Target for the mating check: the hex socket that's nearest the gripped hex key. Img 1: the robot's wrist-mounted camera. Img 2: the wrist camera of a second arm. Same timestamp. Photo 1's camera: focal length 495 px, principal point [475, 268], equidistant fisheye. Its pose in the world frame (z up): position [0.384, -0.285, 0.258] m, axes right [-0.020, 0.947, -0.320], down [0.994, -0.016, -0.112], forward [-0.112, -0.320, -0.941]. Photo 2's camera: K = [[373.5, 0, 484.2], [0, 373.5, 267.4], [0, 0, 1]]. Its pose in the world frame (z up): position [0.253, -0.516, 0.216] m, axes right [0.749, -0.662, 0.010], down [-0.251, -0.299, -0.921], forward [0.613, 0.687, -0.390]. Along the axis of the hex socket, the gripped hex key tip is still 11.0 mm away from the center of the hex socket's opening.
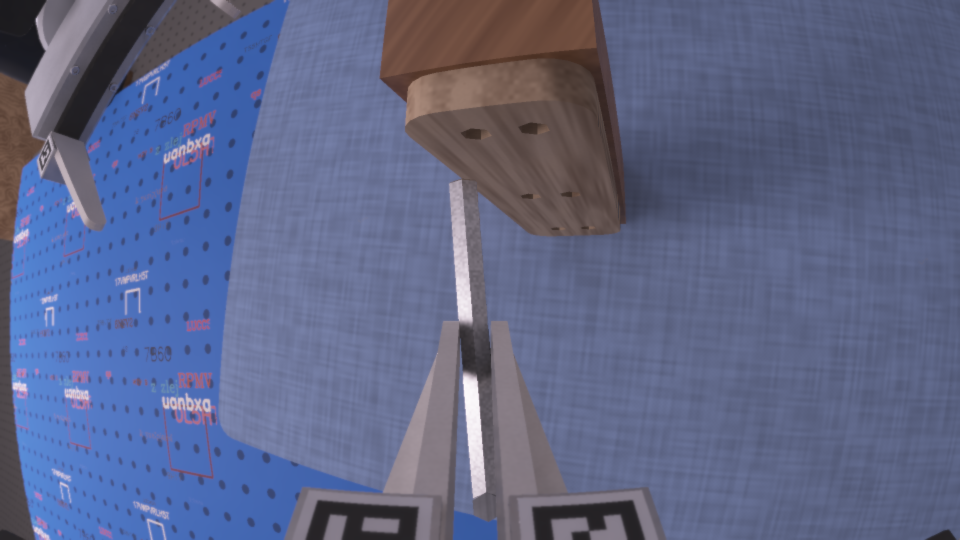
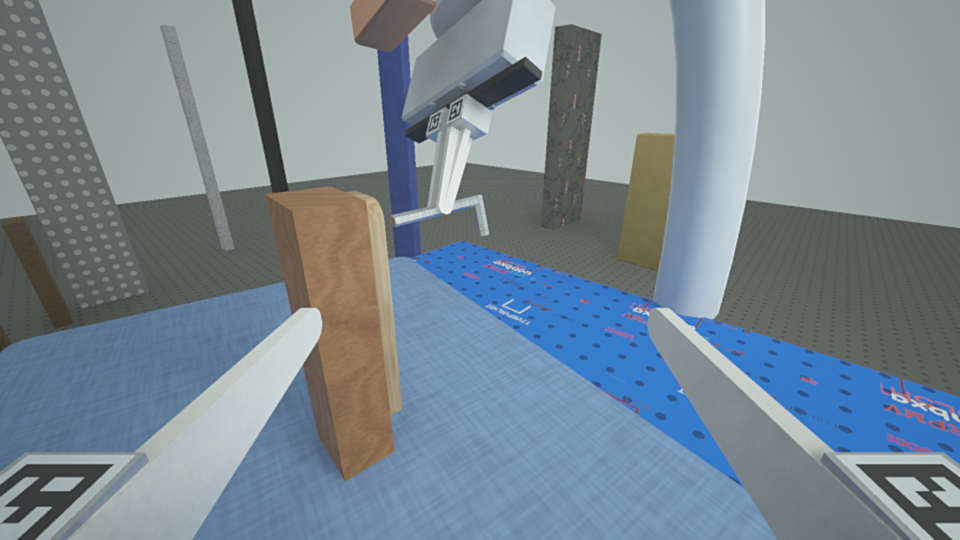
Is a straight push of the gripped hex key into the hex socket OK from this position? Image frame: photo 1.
Not yet. Tilt the gripped hex key's rear end 5.6° left and 2.6° farther from the camera, pivoting on its tip. Turn it 14.8° counterclockwise, as seen from its rear end. Move the gripped hex key 2.7 mm right and 2.8 mm closer to the camera. Then slide it straight in.
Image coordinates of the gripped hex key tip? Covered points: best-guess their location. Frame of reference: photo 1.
[463, 182]
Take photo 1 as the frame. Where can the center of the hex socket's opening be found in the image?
[476, 134]
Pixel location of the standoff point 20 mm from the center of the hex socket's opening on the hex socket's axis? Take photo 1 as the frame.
[474, 218]
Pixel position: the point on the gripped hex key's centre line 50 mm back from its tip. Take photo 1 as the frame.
[480, 405]
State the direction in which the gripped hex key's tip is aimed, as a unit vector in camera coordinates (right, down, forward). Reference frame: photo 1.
[-0.08, -0.98, 0.15]
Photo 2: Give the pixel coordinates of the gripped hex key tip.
[392, 221]
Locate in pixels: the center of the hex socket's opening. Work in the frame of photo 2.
[371, 220]
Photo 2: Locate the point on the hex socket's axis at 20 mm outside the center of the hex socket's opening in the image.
[402, 214]
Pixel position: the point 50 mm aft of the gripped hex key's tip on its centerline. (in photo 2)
[455, 206]
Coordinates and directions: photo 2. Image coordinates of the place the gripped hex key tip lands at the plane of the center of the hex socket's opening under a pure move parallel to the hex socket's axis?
[374, 224]
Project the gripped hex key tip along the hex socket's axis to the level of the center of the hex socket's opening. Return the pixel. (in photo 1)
[464, 138]
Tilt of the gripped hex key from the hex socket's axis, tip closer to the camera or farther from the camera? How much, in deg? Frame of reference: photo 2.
closer, 5.7°
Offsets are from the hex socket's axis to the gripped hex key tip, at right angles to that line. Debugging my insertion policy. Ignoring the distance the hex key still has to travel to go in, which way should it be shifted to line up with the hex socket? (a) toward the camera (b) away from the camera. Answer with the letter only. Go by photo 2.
b
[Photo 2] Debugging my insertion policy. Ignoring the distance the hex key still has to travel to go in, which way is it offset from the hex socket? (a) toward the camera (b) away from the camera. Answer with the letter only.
a
